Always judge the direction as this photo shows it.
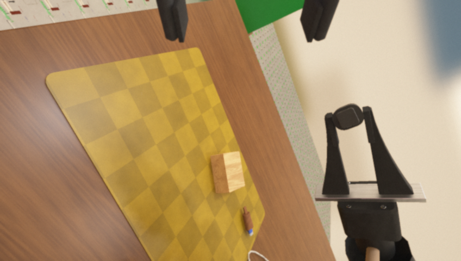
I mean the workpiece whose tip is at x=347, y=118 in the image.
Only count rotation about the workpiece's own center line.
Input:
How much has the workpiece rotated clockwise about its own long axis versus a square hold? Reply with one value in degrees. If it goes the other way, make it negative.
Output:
-13.8
